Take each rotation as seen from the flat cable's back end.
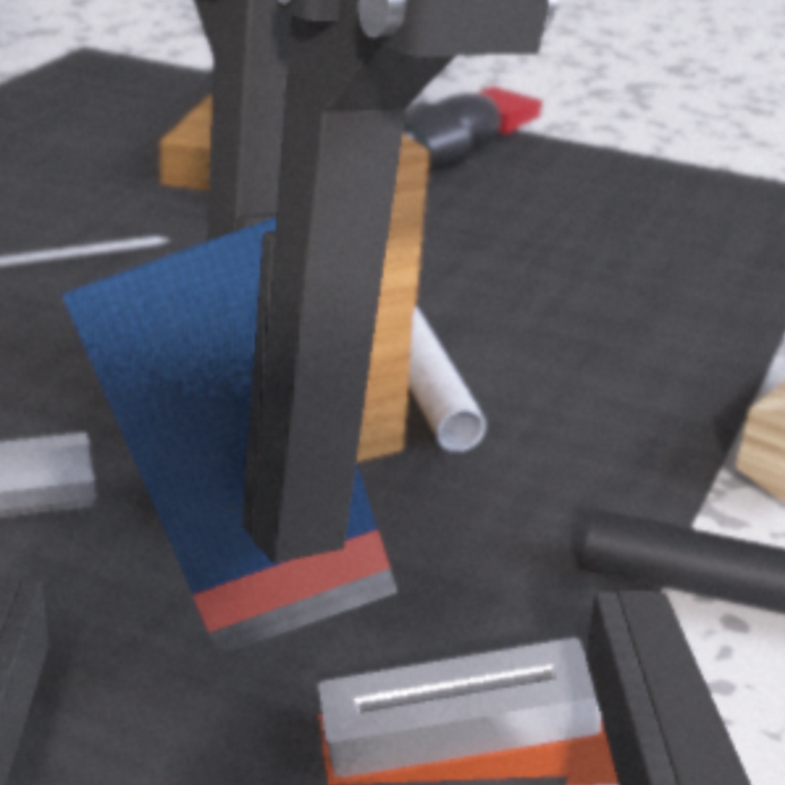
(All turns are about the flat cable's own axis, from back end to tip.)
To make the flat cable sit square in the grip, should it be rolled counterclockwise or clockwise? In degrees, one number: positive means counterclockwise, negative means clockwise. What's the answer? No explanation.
17.2

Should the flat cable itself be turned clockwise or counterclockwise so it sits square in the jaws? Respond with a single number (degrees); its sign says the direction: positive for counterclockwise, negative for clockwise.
17.2
